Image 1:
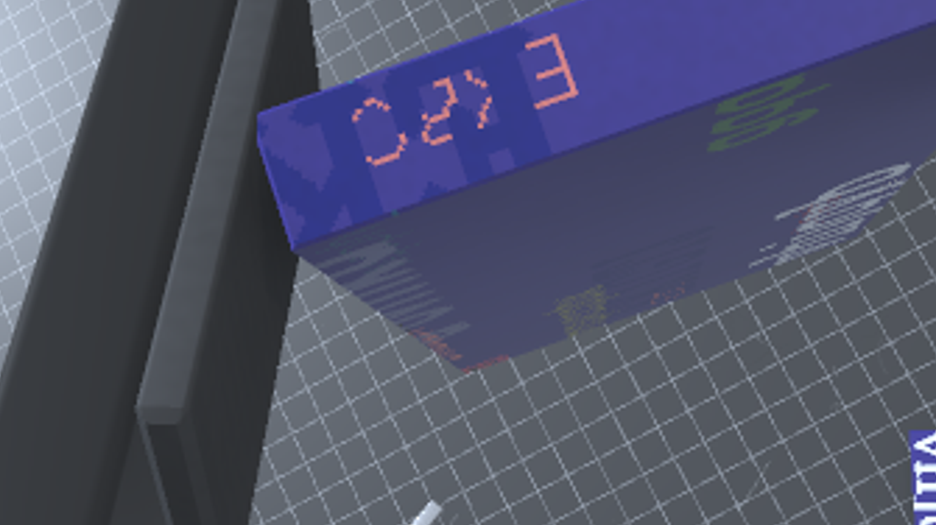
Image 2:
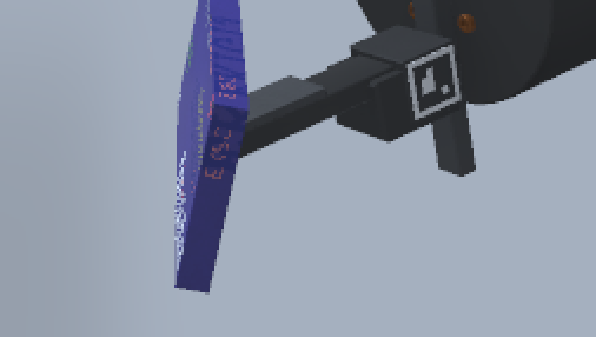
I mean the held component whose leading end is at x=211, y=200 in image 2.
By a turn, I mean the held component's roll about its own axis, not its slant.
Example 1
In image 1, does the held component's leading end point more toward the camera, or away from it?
Away

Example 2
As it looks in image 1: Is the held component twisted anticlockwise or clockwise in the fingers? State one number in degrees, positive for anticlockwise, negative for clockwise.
21.5

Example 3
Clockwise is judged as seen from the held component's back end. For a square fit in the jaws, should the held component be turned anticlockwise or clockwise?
Clockwise

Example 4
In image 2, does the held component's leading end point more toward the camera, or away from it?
Toward
